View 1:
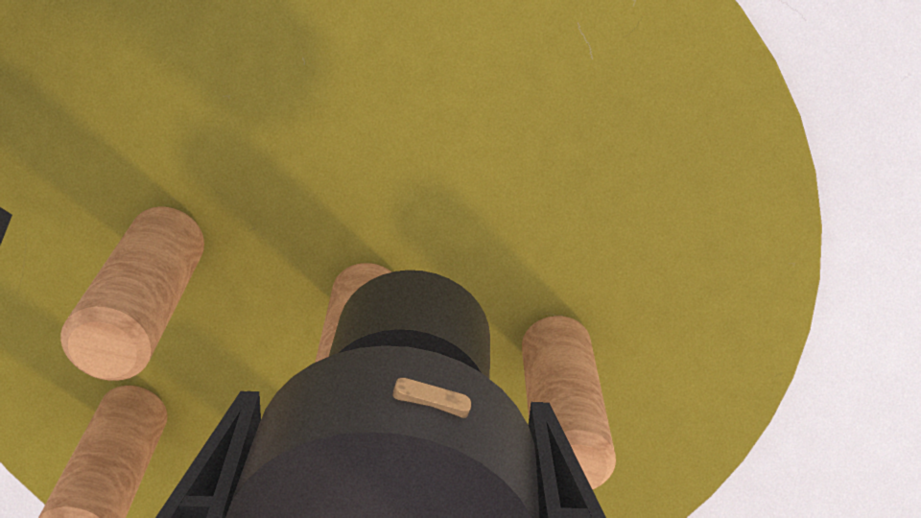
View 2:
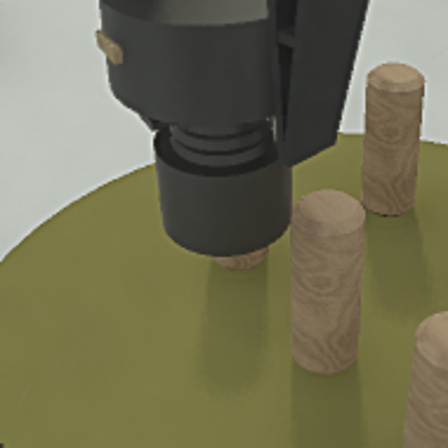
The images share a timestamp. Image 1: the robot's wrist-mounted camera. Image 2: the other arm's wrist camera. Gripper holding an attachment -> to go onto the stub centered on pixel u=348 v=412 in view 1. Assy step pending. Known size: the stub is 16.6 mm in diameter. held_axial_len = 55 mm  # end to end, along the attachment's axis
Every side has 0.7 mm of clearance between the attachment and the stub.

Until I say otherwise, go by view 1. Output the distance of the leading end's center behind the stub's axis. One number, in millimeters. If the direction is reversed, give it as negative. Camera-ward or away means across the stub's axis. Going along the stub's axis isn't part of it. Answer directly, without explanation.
-19.6

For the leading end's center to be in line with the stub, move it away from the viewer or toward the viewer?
Away

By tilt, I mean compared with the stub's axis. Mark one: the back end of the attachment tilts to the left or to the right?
left

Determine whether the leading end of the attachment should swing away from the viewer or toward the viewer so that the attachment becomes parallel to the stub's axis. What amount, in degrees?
1 deg toward
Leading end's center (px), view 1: [414, 336]
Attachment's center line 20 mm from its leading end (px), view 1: [404, 401]
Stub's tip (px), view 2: [328, 205]
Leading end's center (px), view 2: [227, 215]
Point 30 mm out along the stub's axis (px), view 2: [330, 83]
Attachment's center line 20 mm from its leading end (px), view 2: [222, 137]
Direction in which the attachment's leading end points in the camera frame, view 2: [-0.01, 0.70, 0.71]
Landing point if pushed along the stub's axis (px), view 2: [227, 218]
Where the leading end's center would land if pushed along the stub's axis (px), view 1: [414, 334]
